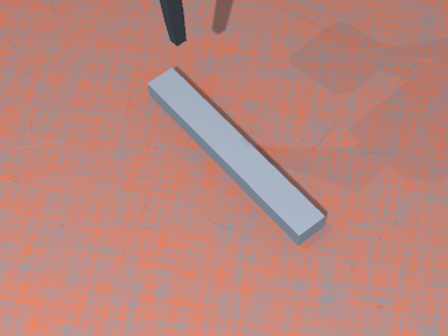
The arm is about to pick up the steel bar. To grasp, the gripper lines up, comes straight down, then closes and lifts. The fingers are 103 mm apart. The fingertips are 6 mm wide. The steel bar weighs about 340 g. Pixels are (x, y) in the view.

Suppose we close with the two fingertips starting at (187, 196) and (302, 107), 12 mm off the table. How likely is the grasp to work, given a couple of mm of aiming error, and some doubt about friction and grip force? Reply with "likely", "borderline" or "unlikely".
borderline
